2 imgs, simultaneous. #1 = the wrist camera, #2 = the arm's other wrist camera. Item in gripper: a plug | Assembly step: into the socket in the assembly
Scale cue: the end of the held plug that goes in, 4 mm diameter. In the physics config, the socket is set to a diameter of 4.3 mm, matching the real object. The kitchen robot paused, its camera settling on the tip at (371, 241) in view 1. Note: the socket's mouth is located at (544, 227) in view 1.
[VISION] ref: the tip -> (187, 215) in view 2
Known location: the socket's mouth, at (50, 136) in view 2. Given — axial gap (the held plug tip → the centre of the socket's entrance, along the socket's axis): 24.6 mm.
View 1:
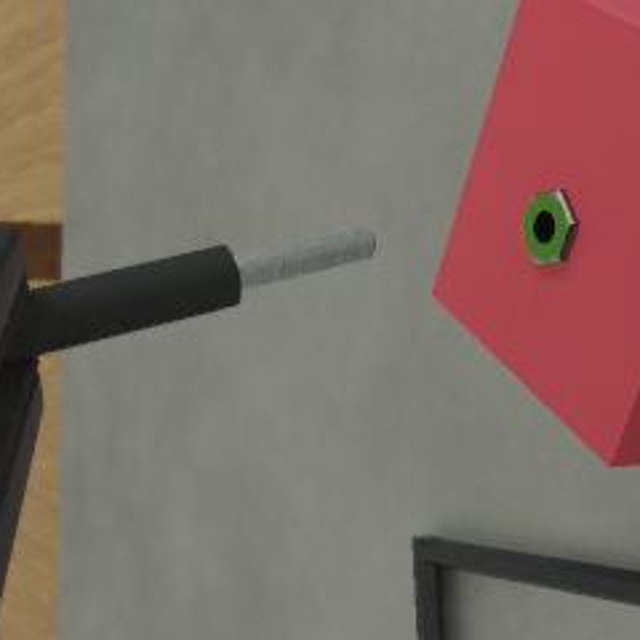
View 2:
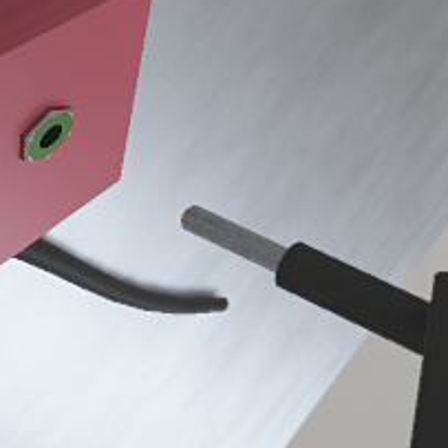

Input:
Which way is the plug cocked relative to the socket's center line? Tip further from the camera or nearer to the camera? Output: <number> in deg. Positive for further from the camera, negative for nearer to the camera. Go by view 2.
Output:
13
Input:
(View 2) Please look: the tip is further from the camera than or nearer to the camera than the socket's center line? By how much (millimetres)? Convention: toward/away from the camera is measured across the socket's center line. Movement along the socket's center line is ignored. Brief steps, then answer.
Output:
View 2: tip at (187, 215), socket at (50, 136)
View 1: tip at (371, 241), socket at (544, 227)
Let g be the gap along the axis, d the offset away from view 2's camera, and s the offset downward in view 2
s ≈ -2.0 mm
In view 2 it looks 21.2 mm out along the axis: 0.9 g + 0.44 d = 21.2
In view 1 it looks 2.3 mm across the axis (down is positive): -0.98 d - 0.18 s = 2.3
Solving: g = 24.5 mm, d = -2.0 mm
Answer: nearer, 2.0 mm
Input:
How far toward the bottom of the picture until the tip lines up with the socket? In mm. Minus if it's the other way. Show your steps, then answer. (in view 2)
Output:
Tip at (187, 215), socket at (50, 136)
Gap along the axis ≈ 24.6 mm
Pushed straight in, it lands at (54, 122)
Its miss has a component of 13.6 px toward the top of the picture
Scale that way ≈ 6.9 px/mm
Offset = 13.6 / 6.9 = 2.0 mm
Answer: 2.0
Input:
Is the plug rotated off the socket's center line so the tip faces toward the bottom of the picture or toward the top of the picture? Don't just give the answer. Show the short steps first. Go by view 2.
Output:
Tip at (187, 215)
30 mm back along its center line: (361, 298)
If it were straight, that would be at (353, 332)
The difference has a component of 31.3 px toward the top of the picture
At about 7.15 px/mm, that's 31.3 / 7.15 = 4.4 mm
Its back end leans asin(4.4 / 30) = 8° that way, so its tip points toward the bottom of the picture
Answer: down
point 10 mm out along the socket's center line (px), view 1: (480, 225)
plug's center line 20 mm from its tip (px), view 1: (212, 279)
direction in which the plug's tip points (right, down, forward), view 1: [0.91, -0.21, 0.36]
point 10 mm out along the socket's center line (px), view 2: (104, 173)
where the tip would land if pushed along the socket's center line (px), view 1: (536, 245)
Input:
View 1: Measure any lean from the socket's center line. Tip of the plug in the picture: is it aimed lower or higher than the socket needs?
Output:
higher
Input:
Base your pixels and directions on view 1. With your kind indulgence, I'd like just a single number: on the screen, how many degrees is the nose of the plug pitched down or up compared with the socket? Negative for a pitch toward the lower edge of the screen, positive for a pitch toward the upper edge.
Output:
+14°
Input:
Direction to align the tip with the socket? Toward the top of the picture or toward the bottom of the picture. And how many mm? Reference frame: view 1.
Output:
up, 2.3 mm
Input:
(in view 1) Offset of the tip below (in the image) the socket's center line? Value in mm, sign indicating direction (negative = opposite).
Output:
2.3
